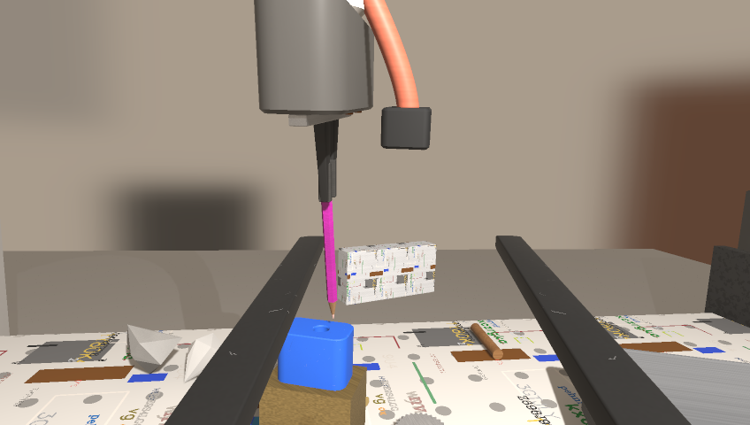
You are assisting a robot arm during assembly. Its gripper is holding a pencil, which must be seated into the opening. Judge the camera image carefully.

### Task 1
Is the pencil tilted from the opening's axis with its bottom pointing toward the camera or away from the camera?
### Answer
Away
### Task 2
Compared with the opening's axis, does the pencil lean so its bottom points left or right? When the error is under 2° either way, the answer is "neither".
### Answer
Right
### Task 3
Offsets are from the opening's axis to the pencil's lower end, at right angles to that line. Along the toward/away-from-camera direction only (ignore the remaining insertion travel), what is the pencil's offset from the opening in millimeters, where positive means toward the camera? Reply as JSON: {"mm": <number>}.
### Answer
{"mm": -3.4}
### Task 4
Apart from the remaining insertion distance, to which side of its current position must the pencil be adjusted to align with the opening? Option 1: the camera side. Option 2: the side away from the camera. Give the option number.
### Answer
1
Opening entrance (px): [321, 328]
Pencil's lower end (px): [333, 318]
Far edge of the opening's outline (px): [321, 325]
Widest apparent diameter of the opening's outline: 15 px
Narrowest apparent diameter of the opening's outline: 6 px
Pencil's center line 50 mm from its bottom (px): [329, 260]
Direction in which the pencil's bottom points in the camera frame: [0.01, 0.93, 0.37]
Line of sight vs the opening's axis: 67°
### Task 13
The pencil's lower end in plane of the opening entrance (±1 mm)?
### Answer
No
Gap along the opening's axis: 6.7 mm
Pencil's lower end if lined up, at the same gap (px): [321, 320]
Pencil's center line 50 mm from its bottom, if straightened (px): [334, 254]
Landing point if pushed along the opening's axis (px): [333, 326]
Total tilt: 15°
